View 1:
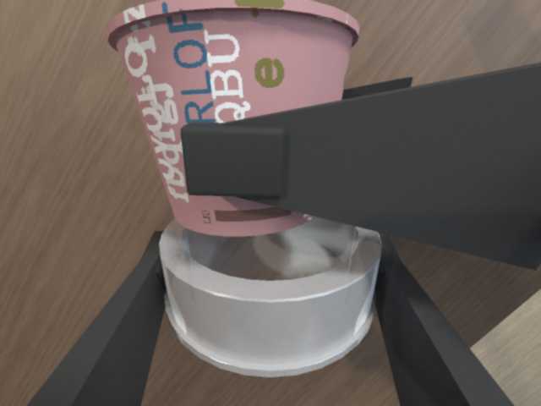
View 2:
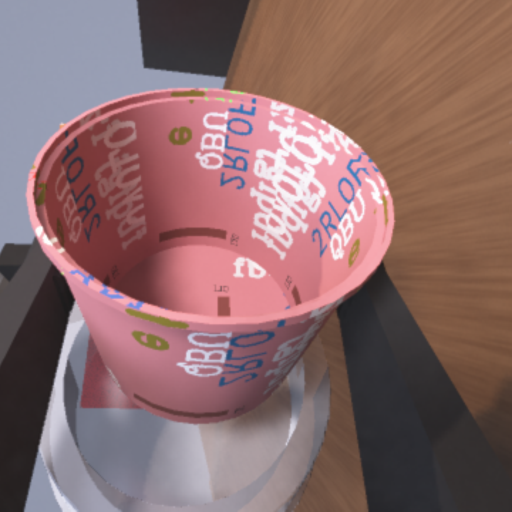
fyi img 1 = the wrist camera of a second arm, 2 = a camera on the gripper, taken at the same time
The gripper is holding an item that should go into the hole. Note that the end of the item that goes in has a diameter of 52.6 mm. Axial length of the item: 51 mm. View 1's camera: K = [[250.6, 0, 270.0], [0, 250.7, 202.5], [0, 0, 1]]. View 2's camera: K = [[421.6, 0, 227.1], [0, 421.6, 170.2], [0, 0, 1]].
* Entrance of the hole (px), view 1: x=270, y=224
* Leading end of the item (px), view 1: x=249, y=202
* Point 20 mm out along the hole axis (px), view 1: x=270, y=172
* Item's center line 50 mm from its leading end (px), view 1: x=238, y=46
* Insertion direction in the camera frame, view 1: [0.00, 0.93, 0.37]
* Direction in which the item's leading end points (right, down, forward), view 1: [0.04, 0.94, 0.35]
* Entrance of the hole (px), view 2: x=187, y=359
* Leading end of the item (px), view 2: x=200, y=318
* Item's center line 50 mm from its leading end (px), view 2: x=216, y=171
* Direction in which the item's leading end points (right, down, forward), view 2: [-0.10, 0.79, 0.60]
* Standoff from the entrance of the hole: 8 mm
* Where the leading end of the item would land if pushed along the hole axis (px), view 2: x=199, y=333
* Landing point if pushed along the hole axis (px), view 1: x=250, y=221
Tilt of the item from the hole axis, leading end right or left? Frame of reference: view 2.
Left
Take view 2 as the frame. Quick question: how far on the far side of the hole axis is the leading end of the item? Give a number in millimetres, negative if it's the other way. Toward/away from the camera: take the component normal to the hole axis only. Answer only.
8
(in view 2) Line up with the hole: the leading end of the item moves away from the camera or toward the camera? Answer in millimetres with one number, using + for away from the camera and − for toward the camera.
-8
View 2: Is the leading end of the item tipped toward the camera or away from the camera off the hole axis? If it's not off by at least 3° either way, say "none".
none
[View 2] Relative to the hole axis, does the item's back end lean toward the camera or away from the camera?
Away
